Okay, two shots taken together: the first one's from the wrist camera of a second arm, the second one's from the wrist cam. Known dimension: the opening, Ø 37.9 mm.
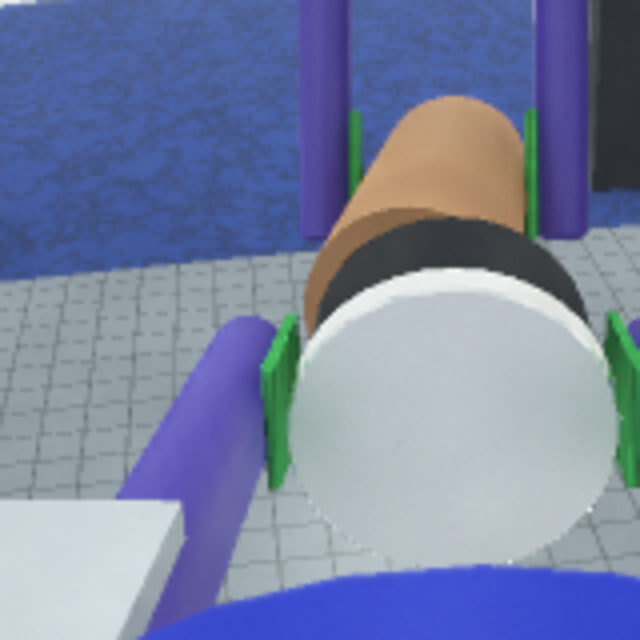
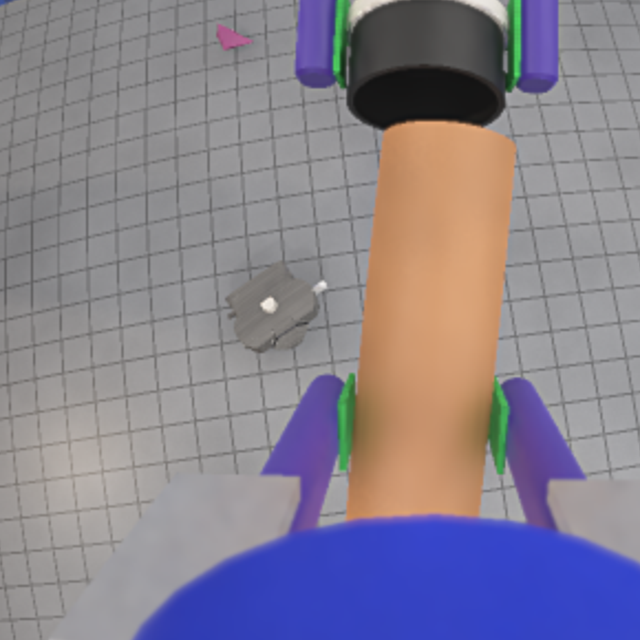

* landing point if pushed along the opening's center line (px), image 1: (409, 346)
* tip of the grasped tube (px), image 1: (410, 312)
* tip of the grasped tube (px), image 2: (449, 143)
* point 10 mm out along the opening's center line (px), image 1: (451, 314)
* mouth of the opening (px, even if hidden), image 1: (451, 344)
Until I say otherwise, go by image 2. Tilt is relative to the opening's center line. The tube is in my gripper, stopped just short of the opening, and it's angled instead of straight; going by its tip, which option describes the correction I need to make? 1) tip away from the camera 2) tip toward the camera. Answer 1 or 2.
1
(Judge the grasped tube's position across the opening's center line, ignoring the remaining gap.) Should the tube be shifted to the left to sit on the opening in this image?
Yes
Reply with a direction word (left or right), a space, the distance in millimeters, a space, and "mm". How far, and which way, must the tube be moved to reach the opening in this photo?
left 6.3 mm
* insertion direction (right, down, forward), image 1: [0.00, 0.51, -0.86]
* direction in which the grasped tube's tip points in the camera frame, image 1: [-0.07, 0.39, -0.92]
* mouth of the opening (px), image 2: (425, 104)
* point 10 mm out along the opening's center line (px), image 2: (424, 138)
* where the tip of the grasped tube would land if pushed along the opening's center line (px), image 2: (449, 105)
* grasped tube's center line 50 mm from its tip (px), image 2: (429, 335)
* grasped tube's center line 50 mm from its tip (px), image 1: (436, 229)
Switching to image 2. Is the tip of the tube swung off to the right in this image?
Yes.
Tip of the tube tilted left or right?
Right
